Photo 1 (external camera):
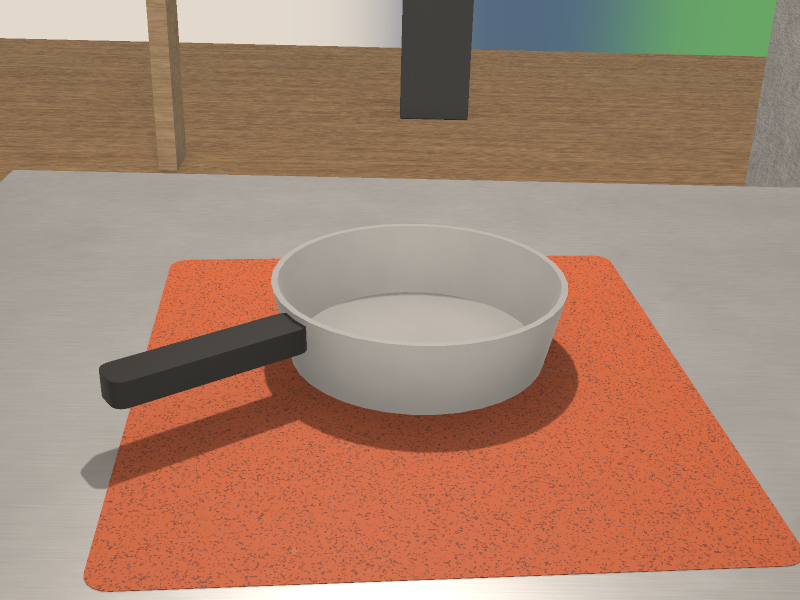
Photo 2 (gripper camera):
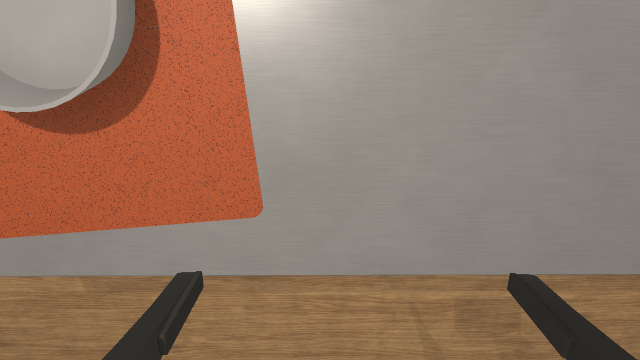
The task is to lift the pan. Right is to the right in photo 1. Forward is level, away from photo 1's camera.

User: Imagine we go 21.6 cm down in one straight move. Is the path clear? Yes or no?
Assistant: No
